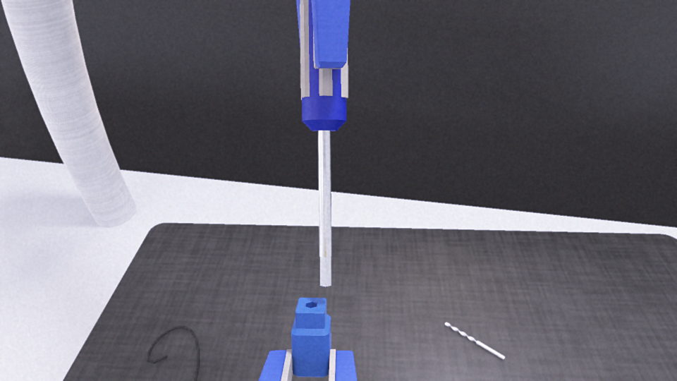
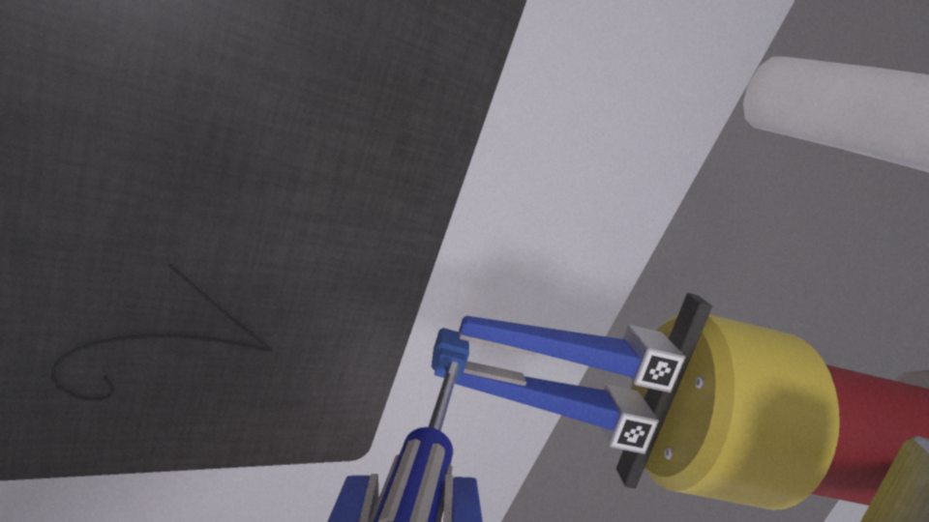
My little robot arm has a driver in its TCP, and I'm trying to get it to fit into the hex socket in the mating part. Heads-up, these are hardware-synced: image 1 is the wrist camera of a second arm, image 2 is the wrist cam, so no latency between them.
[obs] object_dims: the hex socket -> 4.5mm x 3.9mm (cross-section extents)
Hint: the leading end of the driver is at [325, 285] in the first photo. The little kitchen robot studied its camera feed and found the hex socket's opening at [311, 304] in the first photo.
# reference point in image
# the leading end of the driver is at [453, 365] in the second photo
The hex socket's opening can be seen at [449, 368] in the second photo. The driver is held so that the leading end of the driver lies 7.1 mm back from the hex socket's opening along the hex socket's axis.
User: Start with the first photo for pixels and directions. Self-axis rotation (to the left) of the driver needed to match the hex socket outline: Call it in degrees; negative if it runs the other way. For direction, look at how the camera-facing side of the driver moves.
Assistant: 0.8
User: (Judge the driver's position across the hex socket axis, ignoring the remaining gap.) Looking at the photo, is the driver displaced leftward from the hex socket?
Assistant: No
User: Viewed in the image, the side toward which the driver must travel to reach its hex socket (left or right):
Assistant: Left
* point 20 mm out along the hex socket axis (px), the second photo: [448, 395]
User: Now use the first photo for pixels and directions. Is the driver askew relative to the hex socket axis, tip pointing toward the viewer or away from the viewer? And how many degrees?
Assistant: toward, 7.0°
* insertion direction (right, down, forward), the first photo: [0.00, 0.98, 0.21]
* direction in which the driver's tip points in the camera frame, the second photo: [0.11, -0.25, 0.96]
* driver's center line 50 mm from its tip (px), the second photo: [430, 442]
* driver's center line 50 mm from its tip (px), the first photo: [324, 132]
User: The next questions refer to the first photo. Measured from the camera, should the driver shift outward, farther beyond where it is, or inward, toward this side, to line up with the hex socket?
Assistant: Outward
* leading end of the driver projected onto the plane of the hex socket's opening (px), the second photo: [454, 357]
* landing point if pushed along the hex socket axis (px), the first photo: [326, 305]
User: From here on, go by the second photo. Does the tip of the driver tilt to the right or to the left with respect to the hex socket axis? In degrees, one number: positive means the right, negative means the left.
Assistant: 6.9
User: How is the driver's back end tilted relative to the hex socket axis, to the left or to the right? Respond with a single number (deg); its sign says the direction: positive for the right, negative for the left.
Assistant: -6.9
